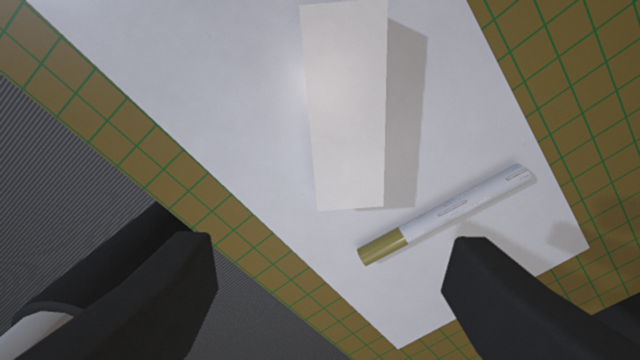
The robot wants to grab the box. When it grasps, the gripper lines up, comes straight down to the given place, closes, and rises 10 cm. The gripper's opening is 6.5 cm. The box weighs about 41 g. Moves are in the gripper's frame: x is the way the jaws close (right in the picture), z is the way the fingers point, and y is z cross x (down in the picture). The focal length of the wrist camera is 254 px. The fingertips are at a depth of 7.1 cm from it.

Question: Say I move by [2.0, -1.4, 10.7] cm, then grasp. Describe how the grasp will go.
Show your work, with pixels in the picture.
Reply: Open fingertips: [303, 134] and [402, 136]
Their height above the table: 2.1 cm
Way in: clear.
The fingers overlap it by 0.9 cm from their tips.
Width at the pads: 4.7 cm
Once gripped, the pads press on it about 5° from head-on.
Weight: about 41 g
Center of mass: [344, 116], 1.1 cm horizontally from the middle of where it's gripped
The pads can hold that.
Answer: It's held firmly, and lifts cleanly.
